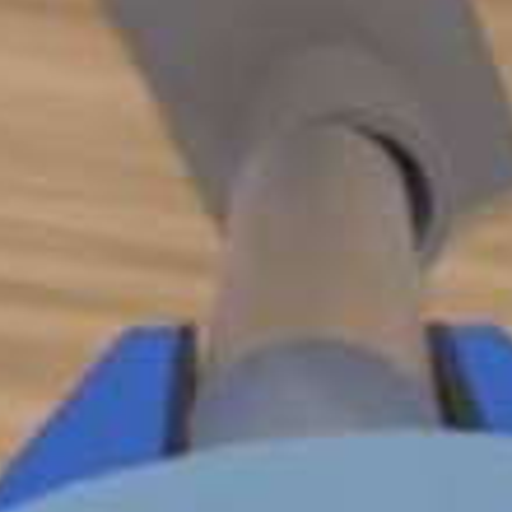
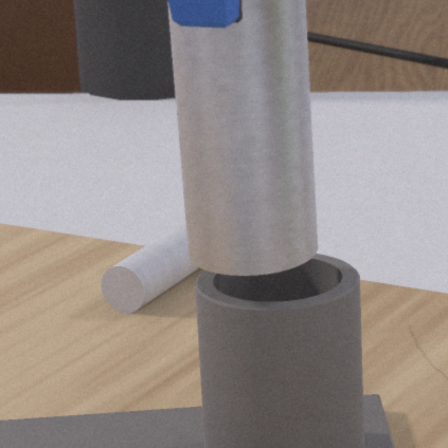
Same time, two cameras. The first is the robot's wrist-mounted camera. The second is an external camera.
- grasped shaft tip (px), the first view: [319, 207]
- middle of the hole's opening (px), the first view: [348, 210]
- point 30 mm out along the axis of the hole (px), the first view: [363, 291]
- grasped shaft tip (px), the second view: [253, 249]
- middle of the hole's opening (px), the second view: [277, 278]
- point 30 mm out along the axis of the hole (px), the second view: [270, 120]
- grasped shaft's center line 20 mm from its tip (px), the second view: [246, 145]
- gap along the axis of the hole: 7 mm
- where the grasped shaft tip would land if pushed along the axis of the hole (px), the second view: [255, 285]
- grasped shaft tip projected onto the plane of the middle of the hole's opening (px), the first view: [317, 192]
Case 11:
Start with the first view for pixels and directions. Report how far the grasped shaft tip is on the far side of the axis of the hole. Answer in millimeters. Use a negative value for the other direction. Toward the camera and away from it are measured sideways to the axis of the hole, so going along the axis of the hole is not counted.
-3
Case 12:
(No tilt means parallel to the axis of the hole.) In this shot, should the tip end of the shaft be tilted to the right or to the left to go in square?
It should be tilted to the left.
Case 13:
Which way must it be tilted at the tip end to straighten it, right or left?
left
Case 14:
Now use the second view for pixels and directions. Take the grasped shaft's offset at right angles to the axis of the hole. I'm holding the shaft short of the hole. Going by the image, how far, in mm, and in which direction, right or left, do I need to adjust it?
4 mm, right
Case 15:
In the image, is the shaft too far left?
Yes
